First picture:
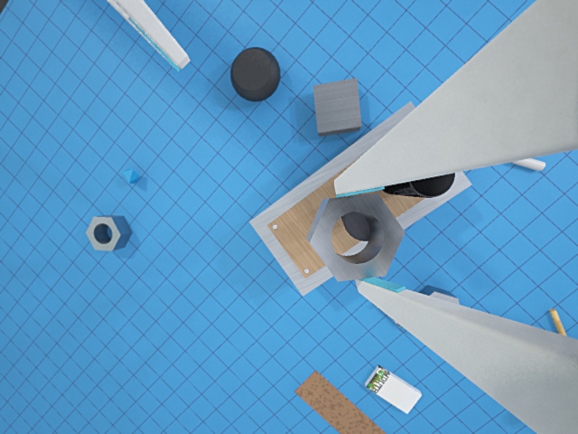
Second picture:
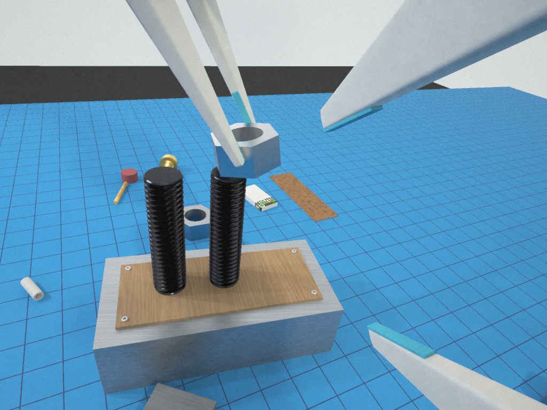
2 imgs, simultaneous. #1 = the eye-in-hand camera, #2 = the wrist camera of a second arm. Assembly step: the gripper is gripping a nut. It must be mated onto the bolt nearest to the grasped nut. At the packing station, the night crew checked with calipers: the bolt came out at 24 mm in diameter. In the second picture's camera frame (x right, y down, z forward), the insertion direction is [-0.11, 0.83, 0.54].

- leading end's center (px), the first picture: (347, 232)
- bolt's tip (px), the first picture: (365, 220)
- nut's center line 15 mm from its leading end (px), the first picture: (354, 236)
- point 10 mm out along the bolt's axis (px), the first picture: (367, 222)
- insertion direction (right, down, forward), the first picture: [0.15, -0.09, 0.98]
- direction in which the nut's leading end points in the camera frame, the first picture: [-0.03, -0.05, 1.00]
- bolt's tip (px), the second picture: (228, 172)
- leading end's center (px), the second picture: (247, 163)
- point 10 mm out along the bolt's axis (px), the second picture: (229, 158)
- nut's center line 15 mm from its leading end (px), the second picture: (244, 142)
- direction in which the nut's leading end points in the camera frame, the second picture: [0.07, 0.84, 0.53]
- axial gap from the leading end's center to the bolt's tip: 6.2 mm
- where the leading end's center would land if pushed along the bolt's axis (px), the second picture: (246, 172)
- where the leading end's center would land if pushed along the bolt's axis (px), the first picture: (346, 231)
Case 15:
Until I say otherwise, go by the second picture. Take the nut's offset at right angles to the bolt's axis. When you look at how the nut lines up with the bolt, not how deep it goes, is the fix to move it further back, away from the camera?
No
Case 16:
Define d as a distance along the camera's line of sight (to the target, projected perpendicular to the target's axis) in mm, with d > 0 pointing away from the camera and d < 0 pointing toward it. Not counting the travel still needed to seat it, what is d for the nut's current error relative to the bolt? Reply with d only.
1.5
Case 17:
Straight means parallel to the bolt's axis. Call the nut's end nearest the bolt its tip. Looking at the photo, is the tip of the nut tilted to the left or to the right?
To the right.
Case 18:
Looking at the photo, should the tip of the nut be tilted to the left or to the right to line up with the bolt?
To the left.
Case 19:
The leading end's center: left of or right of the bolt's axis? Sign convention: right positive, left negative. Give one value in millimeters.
11.6
